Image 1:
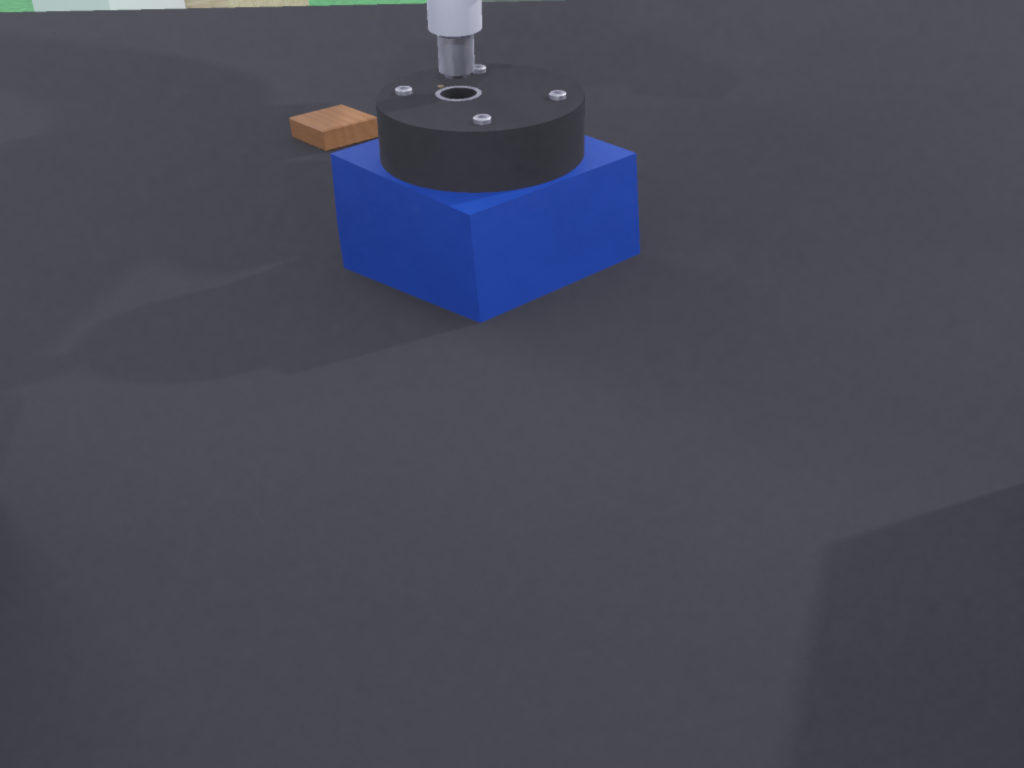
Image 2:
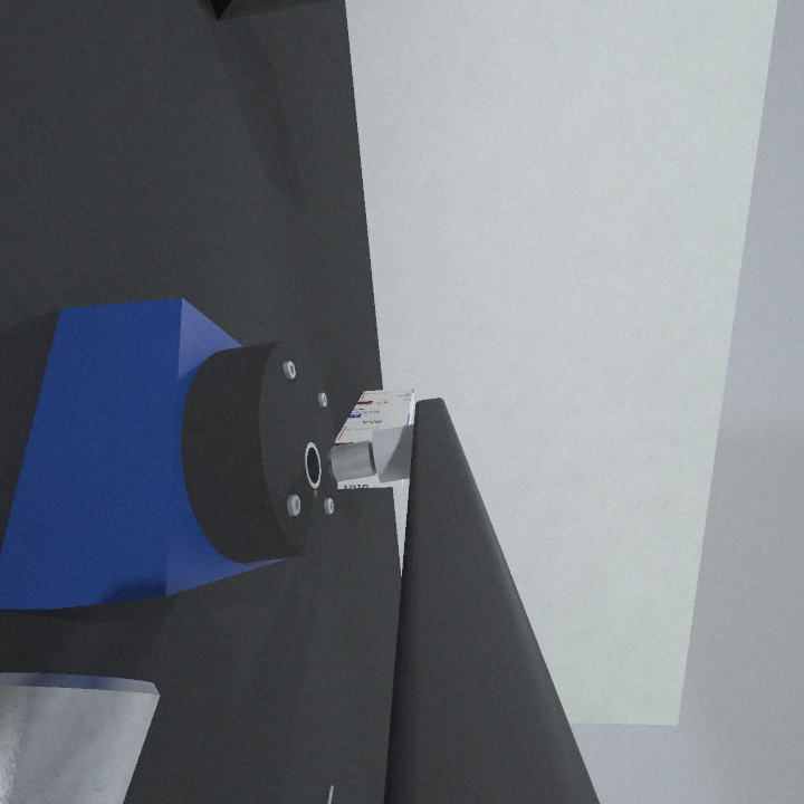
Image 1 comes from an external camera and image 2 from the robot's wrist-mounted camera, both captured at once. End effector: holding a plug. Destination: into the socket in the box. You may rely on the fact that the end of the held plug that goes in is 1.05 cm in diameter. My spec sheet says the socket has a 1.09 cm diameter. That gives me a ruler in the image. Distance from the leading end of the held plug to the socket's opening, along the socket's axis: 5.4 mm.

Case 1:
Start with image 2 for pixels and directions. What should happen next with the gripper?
Tilt the plug's back end 2° down in the image, pivoting on its leading end. Shift the plug 0.6 mm up in the image. Then push it straight in.
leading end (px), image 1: [456, 74]
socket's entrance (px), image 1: [458, 93]
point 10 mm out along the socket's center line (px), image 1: [456, 59]
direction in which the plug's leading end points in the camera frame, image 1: [0.01, 0.83, 0.55]
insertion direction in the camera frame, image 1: [0.02, 0.86, 0.51]
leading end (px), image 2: [330, 464]
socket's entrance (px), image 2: [313, 465]
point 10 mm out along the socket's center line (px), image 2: [346, 460]
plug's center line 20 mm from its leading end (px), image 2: [397, 453]
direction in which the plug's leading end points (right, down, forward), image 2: [-0.98, 0.17, 0.04]
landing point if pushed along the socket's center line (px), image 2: [313, 467]
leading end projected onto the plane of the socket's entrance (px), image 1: [457, 92]
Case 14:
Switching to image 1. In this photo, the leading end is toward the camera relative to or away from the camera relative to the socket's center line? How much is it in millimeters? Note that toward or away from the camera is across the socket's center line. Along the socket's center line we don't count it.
away, 0.7 mm
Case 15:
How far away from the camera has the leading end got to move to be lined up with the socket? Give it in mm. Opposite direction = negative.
-0.7
